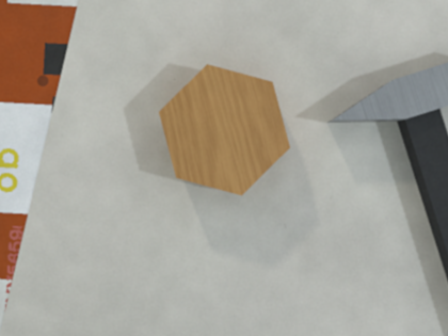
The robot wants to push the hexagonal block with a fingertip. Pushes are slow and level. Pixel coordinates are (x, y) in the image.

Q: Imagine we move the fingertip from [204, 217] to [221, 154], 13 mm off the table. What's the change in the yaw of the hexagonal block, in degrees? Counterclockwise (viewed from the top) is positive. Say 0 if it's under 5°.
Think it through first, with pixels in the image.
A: In the image, it goes mostly up.
The center of mass is at [225, 131].
The push's line passes through the center of mass.
Pushing up, through the center of mass, slides it with almost no turn.
Answer: 0
